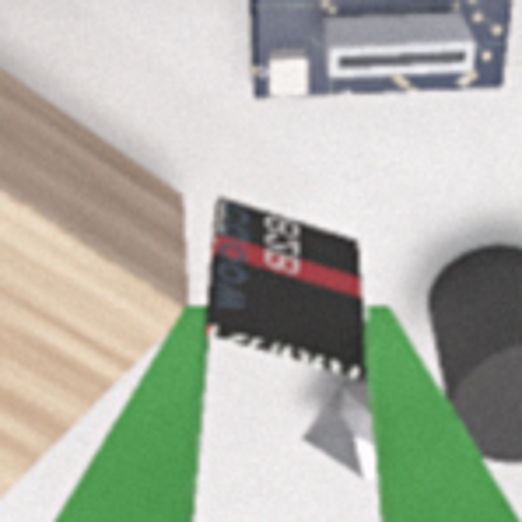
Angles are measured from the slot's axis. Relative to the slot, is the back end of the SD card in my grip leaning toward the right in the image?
No
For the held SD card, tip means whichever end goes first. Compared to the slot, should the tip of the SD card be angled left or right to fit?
Left.
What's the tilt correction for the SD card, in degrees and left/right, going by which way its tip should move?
5.6° left
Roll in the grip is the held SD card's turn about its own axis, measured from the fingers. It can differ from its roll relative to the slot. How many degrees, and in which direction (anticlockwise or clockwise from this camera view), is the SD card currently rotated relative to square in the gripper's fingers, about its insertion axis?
20.9°, clockwise
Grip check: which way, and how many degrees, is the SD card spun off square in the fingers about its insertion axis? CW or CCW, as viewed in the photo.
CW 20.9°
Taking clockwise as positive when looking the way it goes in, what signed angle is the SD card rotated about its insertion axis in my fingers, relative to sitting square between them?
20.9°
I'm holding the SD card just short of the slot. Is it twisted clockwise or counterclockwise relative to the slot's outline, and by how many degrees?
Clockwise, 20.9 degrees.
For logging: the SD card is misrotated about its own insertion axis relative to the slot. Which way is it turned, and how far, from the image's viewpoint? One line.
clockwise 20.9 degrees
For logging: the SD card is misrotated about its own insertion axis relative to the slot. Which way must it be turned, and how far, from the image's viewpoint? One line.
counterclockwise 20.9 degrees
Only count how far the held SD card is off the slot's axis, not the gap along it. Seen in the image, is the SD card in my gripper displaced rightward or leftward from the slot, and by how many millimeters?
Leftward, 26.4 mm
